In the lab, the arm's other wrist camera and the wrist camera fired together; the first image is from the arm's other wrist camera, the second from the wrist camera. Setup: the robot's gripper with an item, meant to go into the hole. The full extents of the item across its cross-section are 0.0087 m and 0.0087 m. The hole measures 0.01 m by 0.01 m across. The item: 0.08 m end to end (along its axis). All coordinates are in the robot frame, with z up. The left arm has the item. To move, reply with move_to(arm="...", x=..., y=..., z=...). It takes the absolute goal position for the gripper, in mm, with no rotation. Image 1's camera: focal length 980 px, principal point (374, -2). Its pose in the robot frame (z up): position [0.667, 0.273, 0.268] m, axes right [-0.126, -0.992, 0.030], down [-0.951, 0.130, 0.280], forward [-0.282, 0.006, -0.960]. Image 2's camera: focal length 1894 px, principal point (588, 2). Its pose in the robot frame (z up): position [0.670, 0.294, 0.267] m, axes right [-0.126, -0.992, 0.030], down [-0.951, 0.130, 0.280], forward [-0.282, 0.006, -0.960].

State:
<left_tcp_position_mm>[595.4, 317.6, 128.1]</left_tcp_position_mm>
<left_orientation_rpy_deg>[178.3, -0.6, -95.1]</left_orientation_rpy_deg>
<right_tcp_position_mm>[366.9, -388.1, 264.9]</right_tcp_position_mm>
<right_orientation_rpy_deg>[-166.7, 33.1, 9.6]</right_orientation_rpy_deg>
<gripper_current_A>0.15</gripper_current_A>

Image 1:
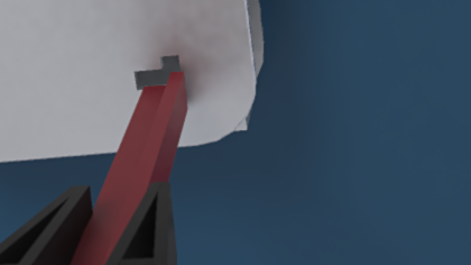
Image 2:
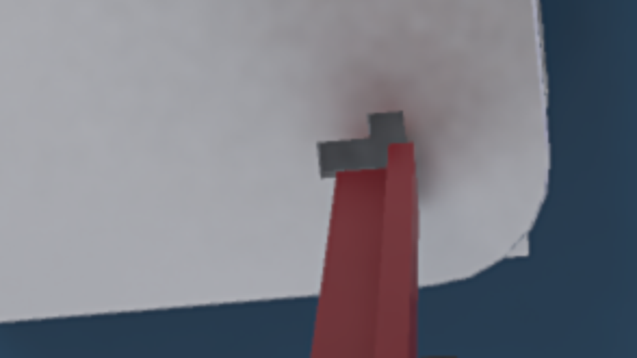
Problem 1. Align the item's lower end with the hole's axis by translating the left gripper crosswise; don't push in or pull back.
move_to(arm="left", x=598.0, y=318.9, z=128.1)

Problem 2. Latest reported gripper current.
0.15 A
